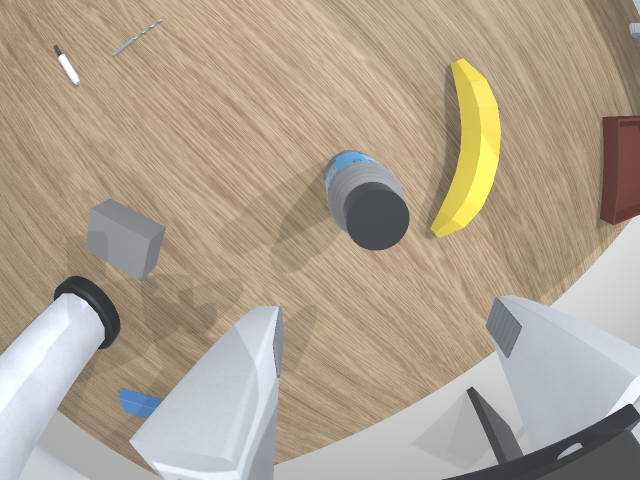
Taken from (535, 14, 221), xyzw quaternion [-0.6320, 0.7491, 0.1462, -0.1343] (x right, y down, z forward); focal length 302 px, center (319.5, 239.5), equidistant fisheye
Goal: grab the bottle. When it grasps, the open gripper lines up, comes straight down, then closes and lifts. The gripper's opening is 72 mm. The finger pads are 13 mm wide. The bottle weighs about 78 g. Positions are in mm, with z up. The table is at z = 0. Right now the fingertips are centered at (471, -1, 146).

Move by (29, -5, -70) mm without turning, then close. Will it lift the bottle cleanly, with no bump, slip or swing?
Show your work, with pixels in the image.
Open fingertips: (293, 183) and (434, 185)
Their height above the table: 76 mm
Way in: clear.
The fingers overlap it by 25 mm from their tips.
Width at the pads: 32 mm
Once gripped, the pads press on it about 30° from head-on.
Weight: about 78 g
Center of mass: (360, 190), 10 mm horizontally from the middle of where it's gripped
The pads can hold that.
Answer: Yes
